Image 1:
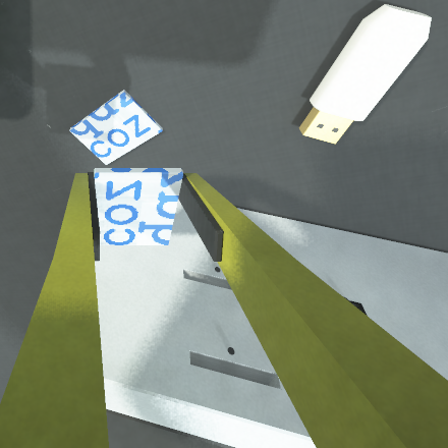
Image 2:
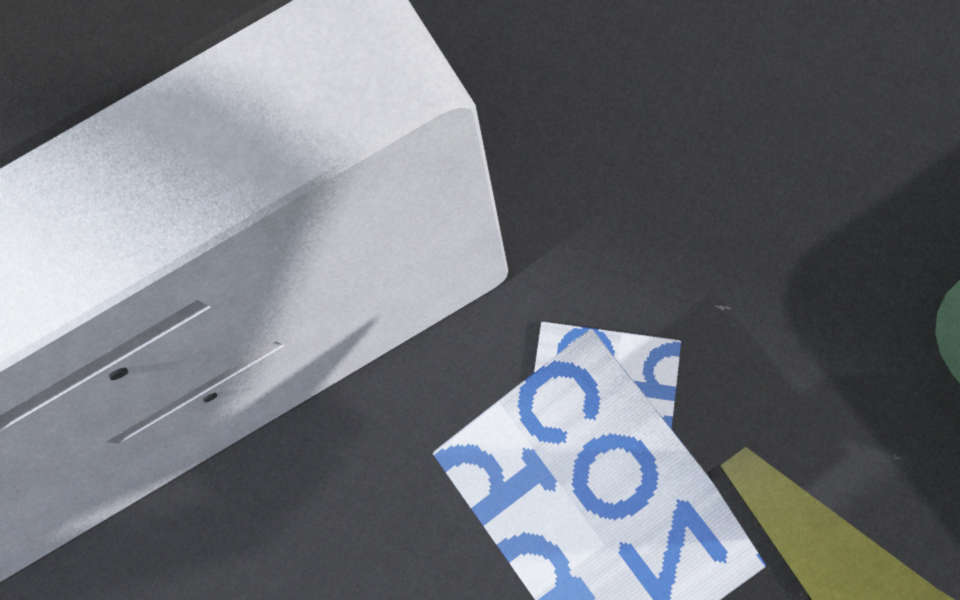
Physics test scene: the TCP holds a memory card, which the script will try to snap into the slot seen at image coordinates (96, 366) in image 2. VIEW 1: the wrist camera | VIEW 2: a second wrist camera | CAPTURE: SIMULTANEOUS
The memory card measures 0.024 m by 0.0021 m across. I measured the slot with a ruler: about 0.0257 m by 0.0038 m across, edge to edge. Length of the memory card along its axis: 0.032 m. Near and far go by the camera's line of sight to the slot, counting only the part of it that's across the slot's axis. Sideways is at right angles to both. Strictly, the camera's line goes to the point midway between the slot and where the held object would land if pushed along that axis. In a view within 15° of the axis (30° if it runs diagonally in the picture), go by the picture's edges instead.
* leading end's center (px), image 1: [130, 242]
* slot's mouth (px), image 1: [233, 369]
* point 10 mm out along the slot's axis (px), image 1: [245, 353]
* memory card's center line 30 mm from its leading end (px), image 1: [137, 175]
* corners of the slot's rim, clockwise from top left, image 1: [189, 350], [277, 373], [281, 389], [190, 364]
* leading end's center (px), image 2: [512, 391]
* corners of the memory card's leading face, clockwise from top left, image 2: [432, 452], [590, 327], [592, 329], [437, 451]
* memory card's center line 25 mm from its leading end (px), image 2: [644, 569]
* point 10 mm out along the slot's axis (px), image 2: [137, 450]
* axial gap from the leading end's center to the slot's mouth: 22.5 mm
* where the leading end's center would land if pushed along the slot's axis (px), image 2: [418, 235]
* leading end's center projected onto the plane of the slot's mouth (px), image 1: [118, 283]

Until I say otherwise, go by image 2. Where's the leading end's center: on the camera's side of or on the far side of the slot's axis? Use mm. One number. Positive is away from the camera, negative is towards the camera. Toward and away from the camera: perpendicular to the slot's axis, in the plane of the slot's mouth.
11.1

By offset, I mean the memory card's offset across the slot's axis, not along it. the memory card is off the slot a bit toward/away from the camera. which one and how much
away, 11.1 mm

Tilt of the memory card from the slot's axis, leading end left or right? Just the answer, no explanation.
left

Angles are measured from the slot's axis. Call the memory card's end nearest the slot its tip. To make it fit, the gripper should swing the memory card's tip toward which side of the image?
Right

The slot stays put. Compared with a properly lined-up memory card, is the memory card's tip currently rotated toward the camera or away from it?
The tip is rotated 3° away from the camera.

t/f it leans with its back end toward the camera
true

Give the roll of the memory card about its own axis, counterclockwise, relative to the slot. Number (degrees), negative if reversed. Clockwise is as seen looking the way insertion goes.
11
